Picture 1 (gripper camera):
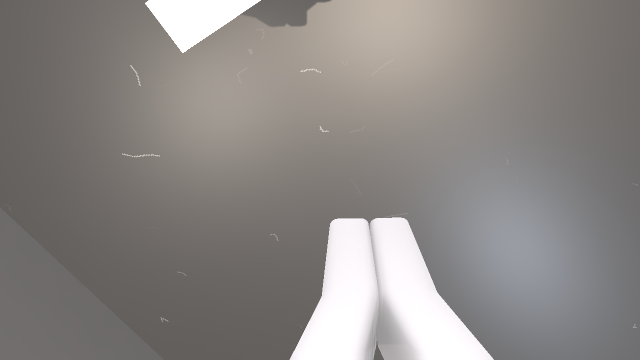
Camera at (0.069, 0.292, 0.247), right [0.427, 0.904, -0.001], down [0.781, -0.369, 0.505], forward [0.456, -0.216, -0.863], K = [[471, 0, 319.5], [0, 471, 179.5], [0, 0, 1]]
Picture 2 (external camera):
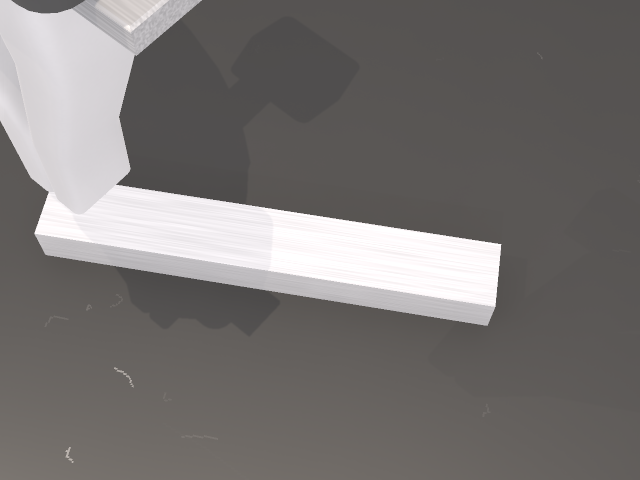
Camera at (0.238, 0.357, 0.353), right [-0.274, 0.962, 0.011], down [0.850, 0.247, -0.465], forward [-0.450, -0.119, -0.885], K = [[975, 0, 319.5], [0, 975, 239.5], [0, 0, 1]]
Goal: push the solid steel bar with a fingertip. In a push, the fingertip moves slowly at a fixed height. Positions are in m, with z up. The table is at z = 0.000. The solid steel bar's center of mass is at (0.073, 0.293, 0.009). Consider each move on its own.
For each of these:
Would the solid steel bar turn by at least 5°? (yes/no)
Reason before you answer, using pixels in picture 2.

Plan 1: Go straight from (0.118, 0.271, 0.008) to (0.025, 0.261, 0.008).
Center of mass: (268, 249)
Path: (180, 337) to (232, 135)
Looking along the push, its line passes 0.026 m left of the center of mass.
Pushing on the left turns it clockwise.
Answer: yes

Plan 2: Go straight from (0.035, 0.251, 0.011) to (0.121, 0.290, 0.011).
Center of mass: (268, 249)
Path: (199, 143) to (224, 354)
Looking along the push, its line passes 0.022 m right of the center of mass.
Pushing on the right turns it counterclockwise.
Answer: yes

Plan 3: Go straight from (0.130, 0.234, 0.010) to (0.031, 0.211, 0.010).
Center of mass: (268, 249)
Path: (75, 339) to (115, 115)
Looking along the push, its line passes 0.070 m left of the center of mass.
Pushing on the left turns it clockwise.
Answer: yes

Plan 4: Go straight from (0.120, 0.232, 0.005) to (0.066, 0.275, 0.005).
Center of mass: (268, 249)
Path: (83, 319) to (232, 227)
Looking along the push, its line passes 0.019 m left of the center of mass.
Pushing on the left turns it clockwise.
Answer: yes

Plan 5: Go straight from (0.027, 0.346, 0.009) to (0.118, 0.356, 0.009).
Center of mass: (268, 249)
Path: (426, 187) to (397, 397)
Looking along the push, its line passes 0.058 m left of the center of mass.
Pushing on the left turns it clockwise.
Answer: yes
